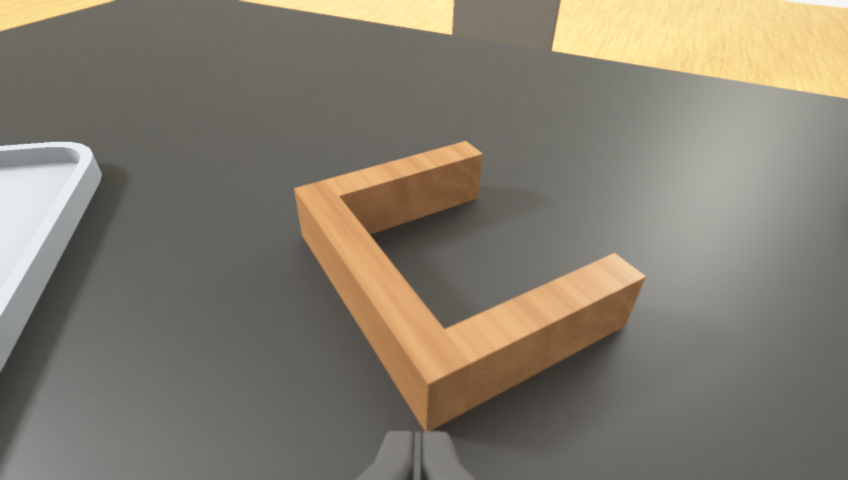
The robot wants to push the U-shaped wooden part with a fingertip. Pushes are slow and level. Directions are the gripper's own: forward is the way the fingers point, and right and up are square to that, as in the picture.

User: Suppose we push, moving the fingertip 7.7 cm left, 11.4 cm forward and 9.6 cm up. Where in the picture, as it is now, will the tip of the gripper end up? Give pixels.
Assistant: (279, 189)

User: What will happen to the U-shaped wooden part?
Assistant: It slides along with almost no turn.

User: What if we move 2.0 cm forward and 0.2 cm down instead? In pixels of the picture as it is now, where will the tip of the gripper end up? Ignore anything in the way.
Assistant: (417, 442)

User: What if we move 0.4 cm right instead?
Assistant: (429, 463)

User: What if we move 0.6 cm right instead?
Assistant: (437, 463)

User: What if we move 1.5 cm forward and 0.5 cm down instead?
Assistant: (417, 459)

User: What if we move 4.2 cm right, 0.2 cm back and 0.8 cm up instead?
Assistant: (555, 442)
